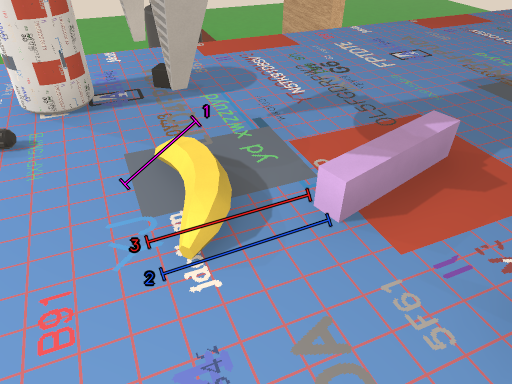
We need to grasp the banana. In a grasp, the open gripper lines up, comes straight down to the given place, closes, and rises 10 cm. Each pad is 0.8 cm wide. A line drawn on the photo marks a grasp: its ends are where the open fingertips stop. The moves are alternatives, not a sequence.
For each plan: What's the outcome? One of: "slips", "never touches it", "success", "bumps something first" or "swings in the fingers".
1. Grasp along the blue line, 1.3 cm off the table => never touches it
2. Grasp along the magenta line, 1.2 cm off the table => slips
